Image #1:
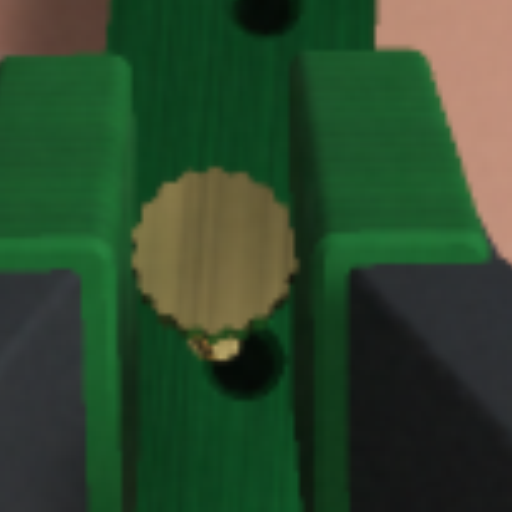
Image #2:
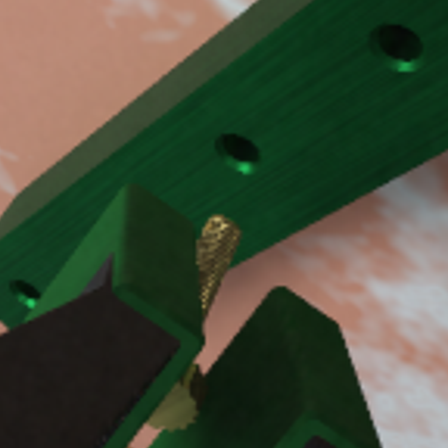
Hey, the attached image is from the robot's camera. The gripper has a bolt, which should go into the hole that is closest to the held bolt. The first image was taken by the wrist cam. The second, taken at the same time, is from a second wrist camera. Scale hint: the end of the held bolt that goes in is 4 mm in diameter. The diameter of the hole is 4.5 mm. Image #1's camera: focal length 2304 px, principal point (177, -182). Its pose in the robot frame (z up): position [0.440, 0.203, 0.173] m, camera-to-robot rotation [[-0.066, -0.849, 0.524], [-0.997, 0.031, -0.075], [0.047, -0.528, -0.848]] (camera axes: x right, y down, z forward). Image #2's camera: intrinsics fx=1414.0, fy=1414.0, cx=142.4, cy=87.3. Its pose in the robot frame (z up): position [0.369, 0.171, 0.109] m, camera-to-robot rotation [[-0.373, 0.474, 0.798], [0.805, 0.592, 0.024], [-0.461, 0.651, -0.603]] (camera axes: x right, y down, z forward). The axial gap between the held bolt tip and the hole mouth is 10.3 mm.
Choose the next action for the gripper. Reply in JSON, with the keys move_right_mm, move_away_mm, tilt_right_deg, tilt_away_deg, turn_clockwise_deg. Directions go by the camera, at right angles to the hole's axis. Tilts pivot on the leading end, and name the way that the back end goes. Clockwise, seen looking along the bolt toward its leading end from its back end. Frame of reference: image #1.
{"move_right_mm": 2.2, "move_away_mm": 2.1, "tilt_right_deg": 2, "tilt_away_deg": 8, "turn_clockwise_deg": 0}
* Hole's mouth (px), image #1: (243, 359)
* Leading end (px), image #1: (215, 332)
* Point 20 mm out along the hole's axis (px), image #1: (266, 255)
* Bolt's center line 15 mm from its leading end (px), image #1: (214, 280)
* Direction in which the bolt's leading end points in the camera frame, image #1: [0.02, 0.41, 0.91]
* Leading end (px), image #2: (224, 228)
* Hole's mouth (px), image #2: (238, 153)
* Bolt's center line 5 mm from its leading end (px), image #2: (209, 262)
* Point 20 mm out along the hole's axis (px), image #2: (156, 286)
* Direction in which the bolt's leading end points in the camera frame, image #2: [0.35, -0.63, 0.70]
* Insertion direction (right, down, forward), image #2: [0.46, -0.65, 0.60]
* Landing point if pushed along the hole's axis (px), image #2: (264, 161)
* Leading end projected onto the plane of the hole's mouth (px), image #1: (206, 381)
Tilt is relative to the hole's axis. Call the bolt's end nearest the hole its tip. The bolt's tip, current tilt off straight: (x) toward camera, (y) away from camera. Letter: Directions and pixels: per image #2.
y
